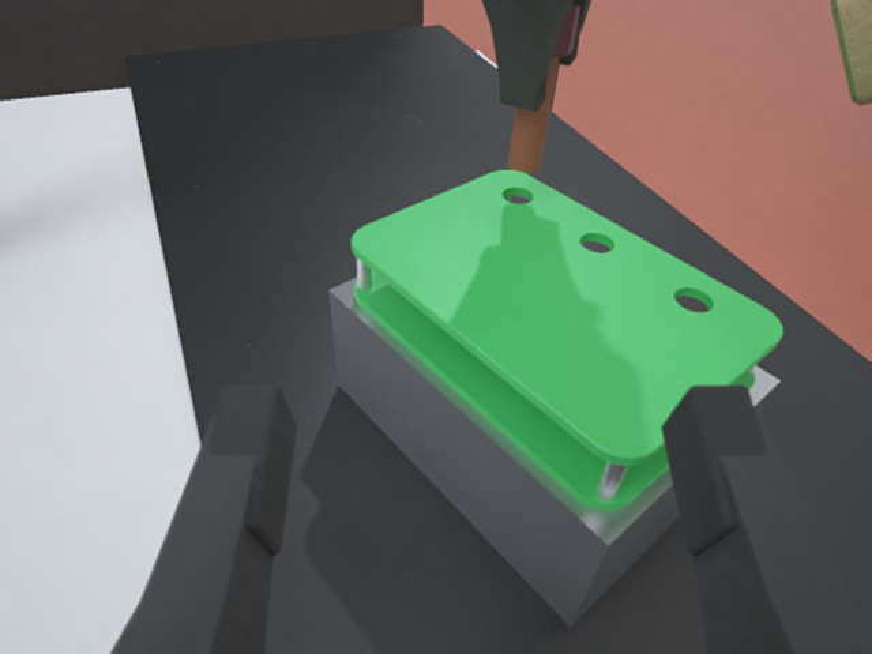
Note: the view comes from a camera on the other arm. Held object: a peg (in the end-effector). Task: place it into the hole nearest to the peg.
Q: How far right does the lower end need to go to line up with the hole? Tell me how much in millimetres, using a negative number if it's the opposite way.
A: -0.6

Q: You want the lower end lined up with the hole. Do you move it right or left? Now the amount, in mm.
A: 0.6 mm left

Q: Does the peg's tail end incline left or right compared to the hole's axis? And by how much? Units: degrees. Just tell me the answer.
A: 0 degrees
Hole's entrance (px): [517, 195]
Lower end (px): [523, 167]
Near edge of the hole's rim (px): [516, 204]
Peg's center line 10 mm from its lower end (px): [528, 139]
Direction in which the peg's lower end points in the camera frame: [-0.07, 0.82, 0.57]
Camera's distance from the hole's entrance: 23.9 cm
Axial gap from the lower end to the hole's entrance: 12.0 mm
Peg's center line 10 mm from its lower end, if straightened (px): [527, 141]
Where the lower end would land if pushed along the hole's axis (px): [519, 196]
